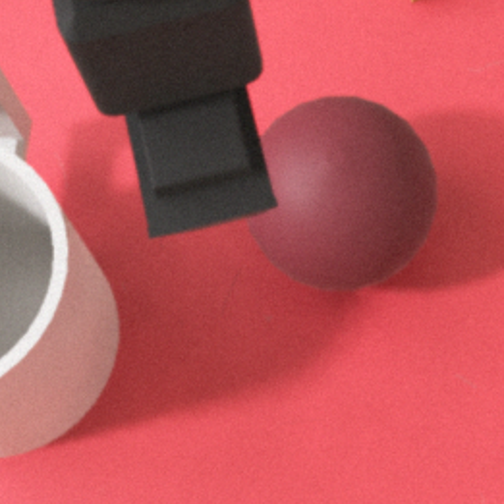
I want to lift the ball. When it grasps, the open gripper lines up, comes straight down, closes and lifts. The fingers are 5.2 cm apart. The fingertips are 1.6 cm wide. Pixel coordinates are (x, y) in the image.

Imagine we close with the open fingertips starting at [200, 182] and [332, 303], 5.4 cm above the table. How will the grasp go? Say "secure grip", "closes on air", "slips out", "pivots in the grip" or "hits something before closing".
closes on air
